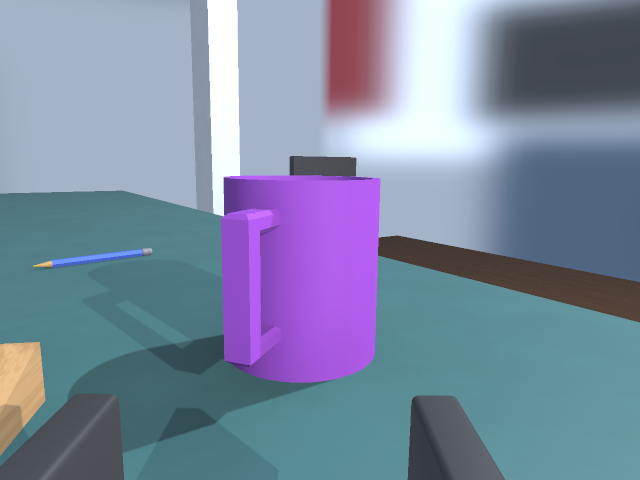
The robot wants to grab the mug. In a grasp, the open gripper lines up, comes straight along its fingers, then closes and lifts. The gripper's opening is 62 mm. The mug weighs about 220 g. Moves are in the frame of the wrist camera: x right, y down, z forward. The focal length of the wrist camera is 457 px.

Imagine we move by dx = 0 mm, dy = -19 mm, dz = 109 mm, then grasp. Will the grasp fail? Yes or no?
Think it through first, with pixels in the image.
Open fingertips: (227, 294) and (362, 295)
Their height above the table: 40 mm
Way in: clear.
The fingers overlap it by 32 mm from their tips.
Width at the pads: 43 mm
Once gripped, the pads press on it head-on.
Weight: about 220 g
Center of mass: (297, 280)
The pads can hold that.
Answer: No
